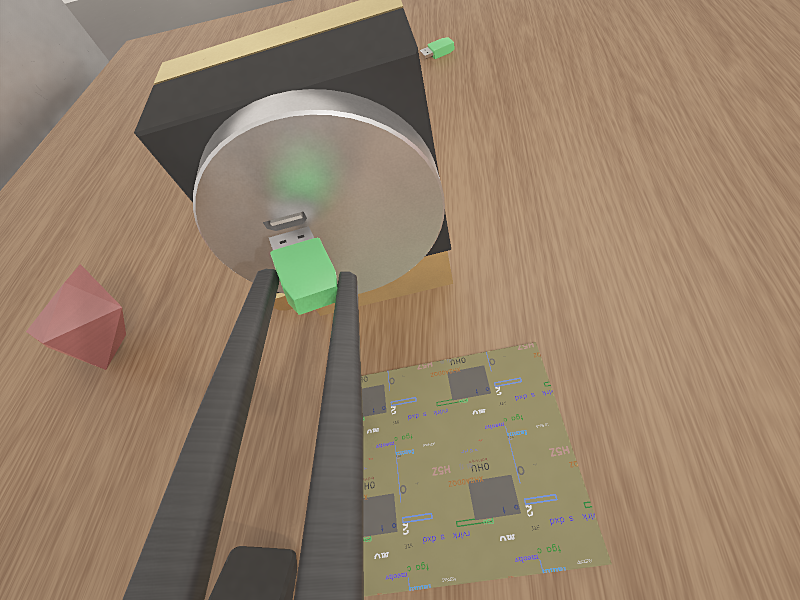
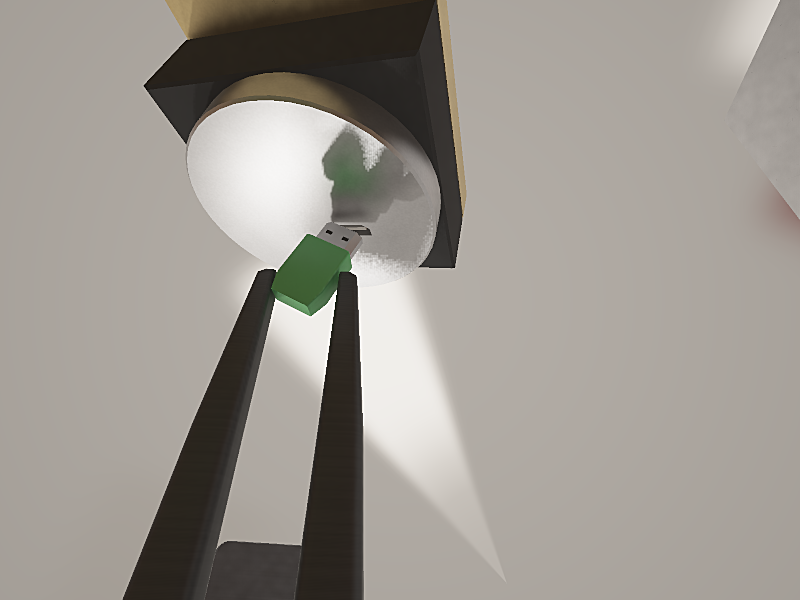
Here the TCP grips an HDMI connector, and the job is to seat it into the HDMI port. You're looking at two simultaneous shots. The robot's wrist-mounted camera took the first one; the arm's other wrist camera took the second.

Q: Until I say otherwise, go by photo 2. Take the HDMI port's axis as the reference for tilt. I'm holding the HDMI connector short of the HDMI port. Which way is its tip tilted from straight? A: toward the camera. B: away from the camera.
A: A
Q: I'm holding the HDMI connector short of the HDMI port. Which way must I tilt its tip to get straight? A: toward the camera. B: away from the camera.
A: B
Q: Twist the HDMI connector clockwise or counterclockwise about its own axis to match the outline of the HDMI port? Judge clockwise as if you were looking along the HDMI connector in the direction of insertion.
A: counterclockwise
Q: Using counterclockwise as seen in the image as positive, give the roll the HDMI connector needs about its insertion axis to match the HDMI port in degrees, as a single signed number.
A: 13
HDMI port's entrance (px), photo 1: (286,222)
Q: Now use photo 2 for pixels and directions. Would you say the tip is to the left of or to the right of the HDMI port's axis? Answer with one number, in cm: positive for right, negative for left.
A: -0.17
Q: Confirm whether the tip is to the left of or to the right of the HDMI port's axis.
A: left
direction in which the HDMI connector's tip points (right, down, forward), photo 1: [-0.42, -0.71, 0.57]
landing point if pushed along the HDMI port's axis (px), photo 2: (347,223)
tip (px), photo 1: (290,236)
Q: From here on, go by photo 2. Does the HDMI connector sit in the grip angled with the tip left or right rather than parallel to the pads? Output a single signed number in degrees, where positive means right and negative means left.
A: 26
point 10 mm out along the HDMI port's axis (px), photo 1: (285,243)
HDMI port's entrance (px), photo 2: (350,230)
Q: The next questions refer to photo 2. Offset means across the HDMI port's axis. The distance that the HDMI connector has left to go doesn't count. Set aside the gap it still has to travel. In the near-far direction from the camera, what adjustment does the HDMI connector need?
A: Move it farther from the camera.
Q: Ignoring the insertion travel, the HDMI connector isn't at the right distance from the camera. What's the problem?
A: It's too close to the camera.
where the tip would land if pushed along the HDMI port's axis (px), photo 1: (290,229)
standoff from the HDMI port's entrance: 0.35 cm
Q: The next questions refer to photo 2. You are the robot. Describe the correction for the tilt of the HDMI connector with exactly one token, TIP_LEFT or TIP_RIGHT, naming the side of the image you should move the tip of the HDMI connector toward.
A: TIP_LEFT
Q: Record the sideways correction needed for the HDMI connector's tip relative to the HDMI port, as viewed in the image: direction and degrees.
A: Left, 15°
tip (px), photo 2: (344,230)
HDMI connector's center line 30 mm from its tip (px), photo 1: (316,297)
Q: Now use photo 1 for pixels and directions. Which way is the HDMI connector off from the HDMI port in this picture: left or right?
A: right
